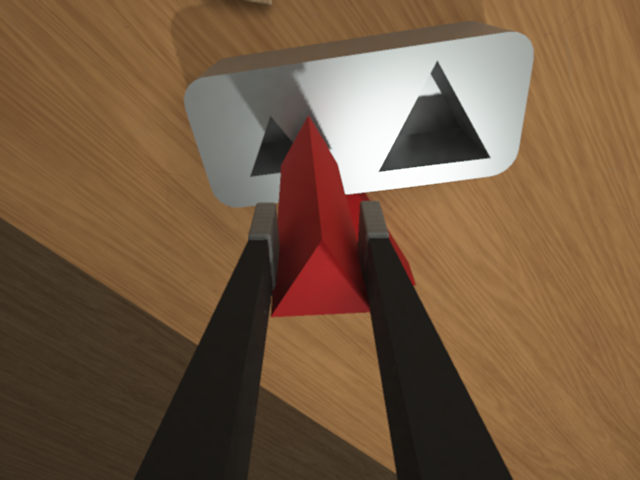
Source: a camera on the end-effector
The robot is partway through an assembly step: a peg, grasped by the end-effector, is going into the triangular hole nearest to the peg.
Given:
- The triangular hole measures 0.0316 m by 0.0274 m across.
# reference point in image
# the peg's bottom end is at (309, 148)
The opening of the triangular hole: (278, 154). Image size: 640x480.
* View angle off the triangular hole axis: 22°
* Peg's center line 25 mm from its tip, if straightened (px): (308, 172)
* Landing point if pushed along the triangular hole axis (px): (309, 141)
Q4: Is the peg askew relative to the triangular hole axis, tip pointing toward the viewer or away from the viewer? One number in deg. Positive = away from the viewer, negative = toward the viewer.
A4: 1
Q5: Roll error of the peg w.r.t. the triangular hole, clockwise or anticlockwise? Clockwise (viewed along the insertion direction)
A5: Clockwise
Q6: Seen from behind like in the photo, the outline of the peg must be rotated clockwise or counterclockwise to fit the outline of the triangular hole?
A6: counterclockwise
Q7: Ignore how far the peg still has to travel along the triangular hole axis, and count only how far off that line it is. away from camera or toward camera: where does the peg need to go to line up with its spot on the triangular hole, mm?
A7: away from camera, 8.3 mm
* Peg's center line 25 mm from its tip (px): (311, 172)
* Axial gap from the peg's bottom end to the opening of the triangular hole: 8.9 mm
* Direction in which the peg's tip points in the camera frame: [-0.06, -0.56, 0.83]
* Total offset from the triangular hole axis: 15.8 mm
